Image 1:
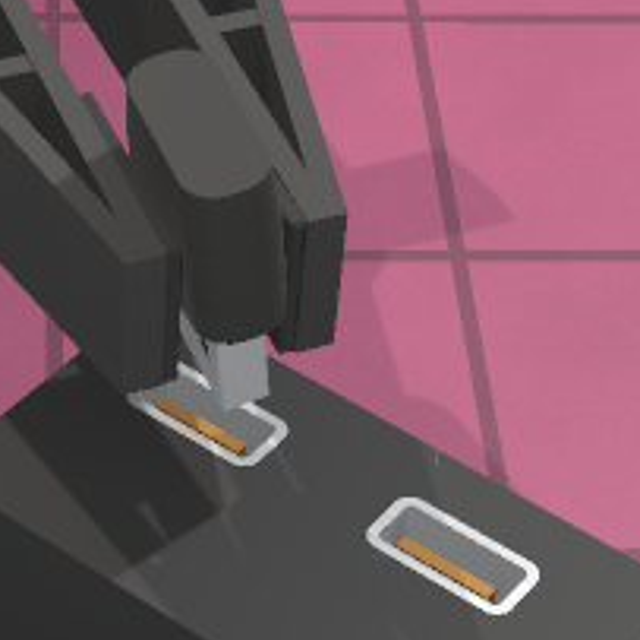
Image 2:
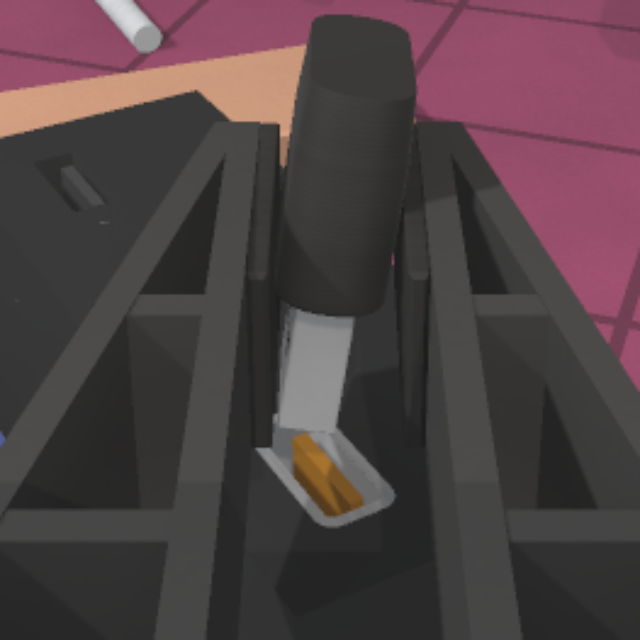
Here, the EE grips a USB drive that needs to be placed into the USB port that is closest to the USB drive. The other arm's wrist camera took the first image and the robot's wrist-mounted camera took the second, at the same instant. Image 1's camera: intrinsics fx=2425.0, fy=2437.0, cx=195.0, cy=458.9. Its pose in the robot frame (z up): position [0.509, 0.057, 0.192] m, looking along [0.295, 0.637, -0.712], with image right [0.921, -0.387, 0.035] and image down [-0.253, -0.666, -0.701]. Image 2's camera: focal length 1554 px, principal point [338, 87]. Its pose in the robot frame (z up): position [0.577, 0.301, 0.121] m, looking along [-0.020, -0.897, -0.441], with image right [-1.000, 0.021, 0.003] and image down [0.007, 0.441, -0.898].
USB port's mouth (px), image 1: [206, 412]
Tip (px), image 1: [221, 357]
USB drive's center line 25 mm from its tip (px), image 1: [201, 159]
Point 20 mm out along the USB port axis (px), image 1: [215, 244]
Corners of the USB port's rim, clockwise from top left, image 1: [135, 396], [170, 366], [279, 429], [244, 460]
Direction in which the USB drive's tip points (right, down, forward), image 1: [0.07, 0.61, 0.79]
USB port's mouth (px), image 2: [317, 463]
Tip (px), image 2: [306, 389]
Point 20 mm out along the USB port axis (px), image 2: [317, 256]
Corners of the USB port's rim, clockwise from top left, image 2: [254, 430], [307, 411], [385, 497], [328, 520]
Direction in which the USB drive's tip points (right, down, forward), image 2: [-0.15, 0.92, 0.37]
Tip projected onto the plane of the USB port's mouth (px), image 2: [307, 459]
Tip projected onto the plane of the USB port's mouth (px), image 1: [217, 414]
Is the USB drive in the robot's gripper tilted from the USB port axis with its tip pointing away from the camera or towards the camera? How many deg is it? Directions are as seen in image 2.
Towards, 4.2 deg
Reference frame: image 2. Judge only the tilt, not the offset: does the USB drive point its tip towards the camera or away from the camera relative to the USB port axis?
Towards
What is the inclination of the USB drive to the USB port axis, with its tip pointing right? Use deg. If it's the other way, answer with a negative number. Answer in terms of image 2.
-8.4
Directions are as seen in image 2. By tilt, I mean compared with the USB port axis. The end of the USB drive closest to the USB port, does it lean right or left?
It leans left.
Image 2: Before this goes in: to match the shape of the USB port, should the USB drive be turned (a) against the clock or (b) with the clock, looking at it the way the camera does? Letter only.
a
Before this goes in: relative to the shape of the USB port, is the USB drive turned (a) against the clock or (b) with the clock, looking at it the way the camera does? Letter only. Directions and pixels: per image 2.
b
